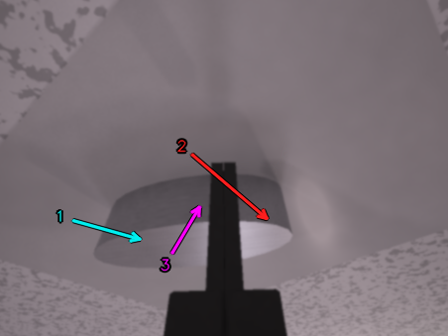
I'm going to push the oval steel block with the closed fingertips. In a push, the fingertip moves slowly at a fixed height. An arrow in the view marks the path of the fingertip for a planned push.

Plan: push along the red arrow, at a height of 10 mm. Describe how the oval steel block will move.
It slides, and turns clockwise by about 35° (seen from above).
